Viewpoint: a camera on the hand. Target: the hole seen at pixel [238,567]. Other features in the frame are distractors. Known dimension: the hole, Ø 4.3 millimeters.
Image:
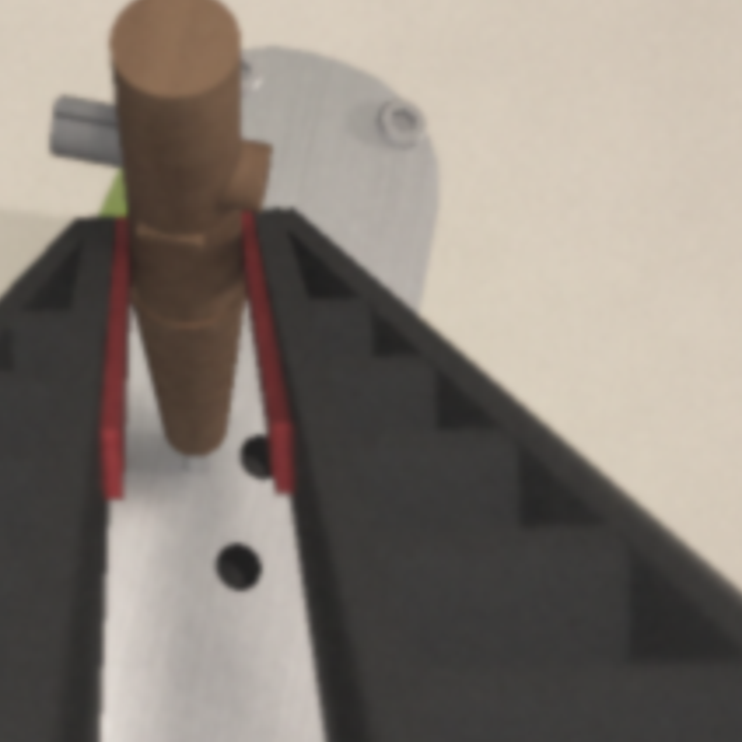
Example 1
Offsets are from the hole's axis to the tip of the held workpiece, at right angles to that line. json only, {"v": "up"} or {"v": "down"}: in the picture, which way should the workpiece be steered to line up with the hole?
{"v": "down"}

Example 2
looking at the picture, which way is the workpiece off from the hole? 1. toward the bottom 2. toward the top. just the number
2

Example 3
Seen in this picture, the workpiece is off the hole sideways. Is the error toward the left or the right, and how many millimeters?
Toward the left, 3.5 mm

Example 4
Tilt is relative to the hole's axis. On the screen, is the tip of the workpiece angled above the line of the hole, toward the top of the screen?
No

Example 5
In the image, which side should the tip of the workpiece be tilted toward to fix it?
Left

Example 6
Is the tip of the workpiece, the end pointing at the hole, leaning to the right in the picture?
Yes
